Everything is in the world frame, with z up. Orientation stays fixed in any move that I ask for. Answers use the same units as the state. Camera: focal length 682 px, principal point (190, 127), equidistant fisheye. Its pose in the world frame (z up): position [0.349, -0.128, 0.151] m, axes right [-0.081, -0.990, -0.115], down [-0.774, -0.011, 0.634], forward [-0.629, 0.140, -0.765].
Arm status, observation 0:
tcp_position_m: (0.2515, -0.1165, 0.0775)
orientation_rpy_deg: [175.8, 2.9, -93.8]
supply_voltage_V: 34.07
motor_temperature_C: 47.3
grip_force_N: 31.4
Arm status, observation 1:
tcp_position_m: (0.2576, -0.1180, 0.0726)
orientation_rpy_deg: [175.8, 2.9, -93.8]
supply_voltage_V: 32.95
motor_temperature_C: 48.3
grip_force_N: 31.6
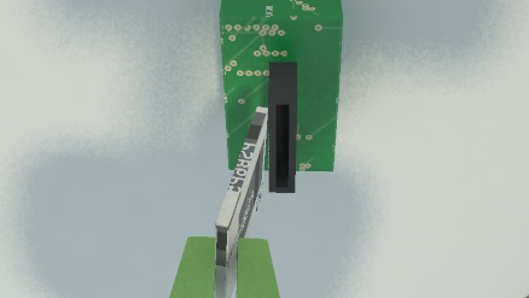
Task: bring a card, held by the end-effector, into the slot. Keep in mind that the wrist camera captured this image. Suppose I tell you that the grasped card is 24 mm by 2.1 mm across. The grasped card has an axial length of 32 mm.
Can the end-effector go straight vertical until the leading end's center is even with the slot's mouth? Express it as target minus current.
(0.0000, 0.0000, -0.0130)
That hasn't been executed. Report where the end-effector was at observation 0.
(0.2515, -0.1165, 0.0775)
